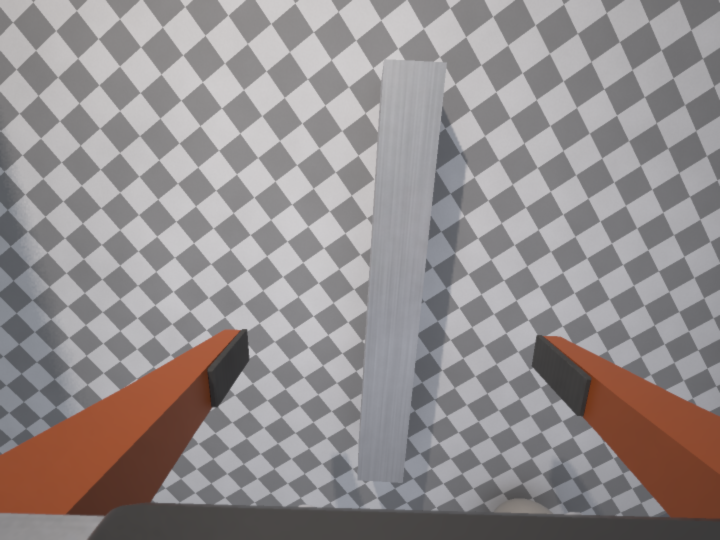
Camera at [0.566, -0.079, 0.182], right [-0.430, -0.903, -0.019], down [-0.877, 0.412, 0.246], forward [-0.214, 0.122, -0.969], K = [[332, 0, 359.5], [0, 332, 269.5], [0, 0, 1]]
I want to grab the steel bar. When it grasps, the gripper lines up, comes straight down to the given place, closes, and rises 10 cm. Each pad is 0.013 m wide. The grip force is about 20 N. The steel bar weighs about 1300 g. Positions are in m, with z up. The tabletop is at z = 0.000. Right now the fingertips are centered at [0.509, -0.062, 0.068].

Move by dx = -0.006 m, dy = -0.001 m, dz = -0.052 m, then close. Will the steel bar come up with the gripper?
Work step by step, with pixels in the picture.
Open fingertips: [289, 307] and [491, 311]
Their height above the table: 0.016 m
Way in: clear.
The fingers overlap it by 0.014 m from their tips.
Width at the pads: 0.025 m
Once gripped, the pads press on it head-on.
Weight: about 1300 g
Center of mass: [392, 295], 0.007 m horizontally from the middle of where it's gripped
The pads can hold that.
Answer: Yes.
